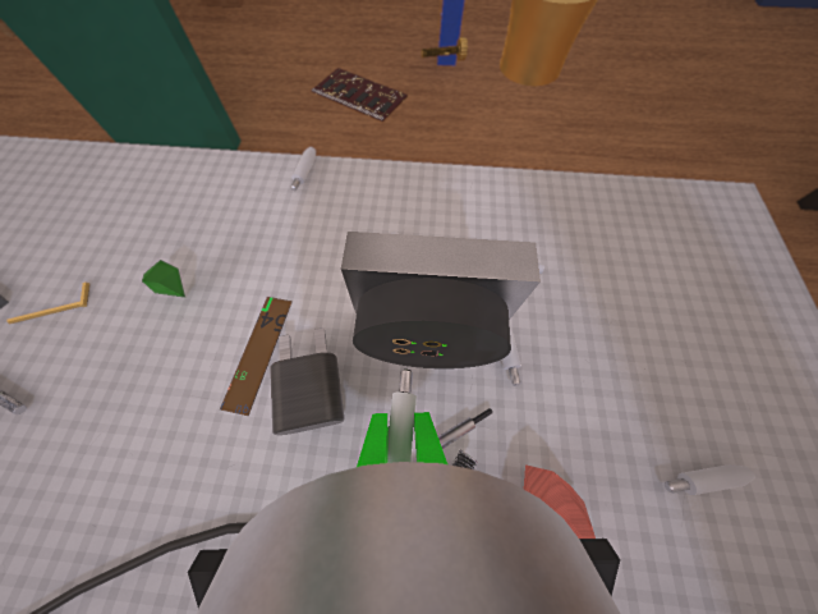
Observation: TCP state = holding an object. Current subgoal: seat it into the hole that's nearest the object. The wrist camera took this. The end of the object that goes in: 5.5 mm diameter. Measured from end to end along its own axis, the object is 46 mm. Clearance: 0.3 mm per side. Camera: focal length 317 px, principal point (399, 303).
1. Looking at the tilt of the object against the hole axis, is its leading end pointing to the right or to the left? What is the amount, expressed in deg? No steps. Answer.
Right, 2 deg

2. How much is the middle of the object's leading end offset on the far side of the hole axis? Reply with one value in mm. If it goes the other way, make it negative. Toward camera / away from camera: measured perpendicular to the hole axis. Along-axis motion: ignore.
0
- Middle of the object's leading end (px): (407, 370)
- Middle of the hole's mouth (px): (401, 341)
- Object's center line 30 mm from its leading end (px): (399, 441)
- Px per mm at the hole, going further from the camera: 0.7
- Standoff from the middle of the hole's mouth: 13 mm
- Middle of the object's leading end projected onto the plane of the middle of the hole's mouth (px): (409, 342)
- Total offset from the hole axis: 4 mm
